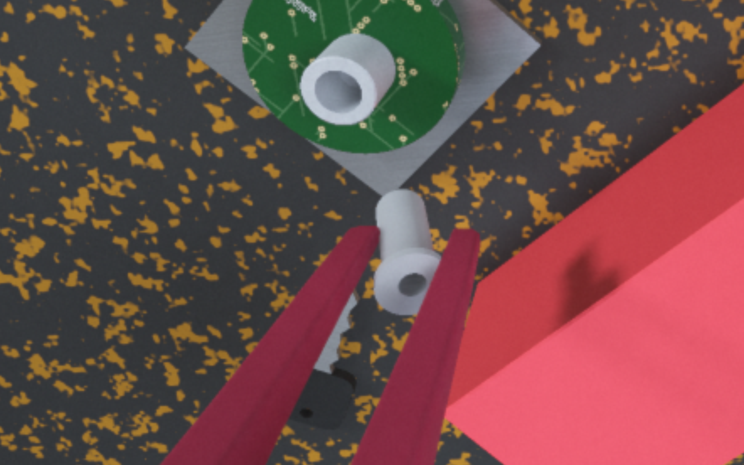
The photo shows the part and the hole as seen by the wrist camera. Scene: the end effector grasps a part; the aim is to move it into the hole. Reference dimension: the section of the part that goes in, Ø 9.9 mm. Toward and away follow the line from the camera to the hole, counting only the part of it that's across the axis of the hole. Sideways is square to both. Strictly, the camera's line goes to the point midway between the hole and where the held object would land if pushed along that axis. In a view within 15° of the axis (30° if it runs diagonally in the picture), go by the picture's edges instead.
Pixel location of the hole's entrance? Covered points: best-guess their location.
(338, 92)

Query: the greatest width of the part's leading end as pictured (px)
49

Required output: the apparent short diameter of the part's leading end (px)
40

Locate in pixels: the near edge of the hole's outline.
(349, 74)

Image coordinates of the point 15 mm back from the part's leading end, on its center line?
(406, 249)

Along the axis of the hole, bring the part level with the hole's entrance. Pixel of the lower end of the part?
(420, 171)

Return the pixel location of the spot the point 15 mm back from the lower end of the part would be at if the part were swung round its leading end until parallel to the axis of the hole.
(379, 251)

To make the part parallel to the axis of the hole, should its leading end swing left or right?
Right

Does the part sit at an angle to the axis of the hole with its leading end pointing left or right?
Left

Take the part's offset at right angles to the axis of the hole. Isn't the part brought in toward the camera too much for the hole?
No

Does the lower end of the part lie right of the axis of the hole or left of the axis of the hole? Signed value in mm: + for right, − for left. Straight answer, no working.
24.6

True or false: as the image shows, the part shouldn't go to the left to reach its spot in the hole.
False
